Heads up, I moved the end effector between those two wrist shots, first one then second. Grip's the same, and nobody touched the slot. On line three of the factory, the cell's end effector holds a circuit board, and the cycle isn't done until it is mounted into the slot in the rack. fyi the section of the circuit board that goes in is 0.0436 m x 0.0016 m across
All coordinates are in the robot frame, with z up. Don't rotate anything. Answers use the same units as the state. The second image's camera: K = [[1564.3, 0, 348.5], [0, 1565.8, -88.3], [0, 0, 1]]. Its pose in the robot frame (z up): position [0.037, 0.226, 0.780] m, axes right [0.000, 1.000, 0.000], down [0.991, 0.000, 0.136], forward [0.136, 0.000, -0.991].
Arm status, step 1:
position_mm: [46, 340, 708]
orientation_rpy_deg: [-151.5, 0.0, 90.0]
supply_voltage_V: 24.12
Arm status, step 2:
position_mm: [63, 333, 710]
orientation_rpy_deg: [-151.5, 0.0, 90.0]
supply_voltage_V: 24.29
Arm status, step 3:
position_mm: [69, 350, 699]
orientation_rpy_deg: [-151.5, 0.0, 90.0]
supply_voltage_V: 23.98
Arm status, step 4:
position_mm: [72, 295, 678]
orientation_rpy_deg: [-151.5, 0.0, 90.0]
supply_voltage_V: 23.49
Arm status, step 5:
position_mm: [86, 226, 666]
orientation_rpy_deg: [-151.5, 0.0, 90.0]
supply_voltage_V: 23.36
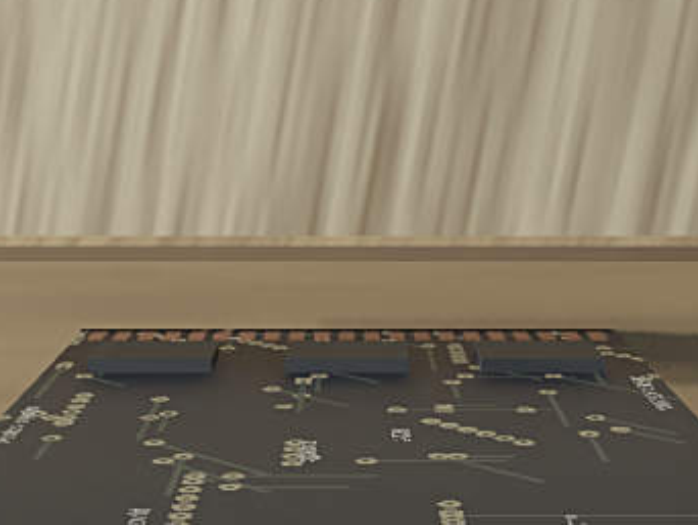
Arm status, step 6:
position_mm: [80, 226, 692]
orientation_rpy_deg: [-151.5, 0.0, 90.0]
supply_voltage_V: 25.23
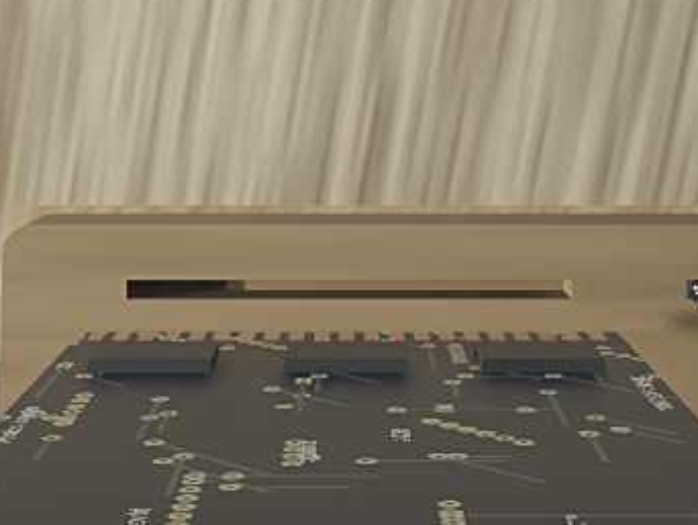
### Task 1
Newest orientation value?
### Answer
[-151.5, 0.0, 90.0]
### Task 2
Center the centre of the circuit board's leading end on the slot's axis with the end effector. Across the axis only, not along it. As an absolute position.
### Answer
[80, 226, 692]
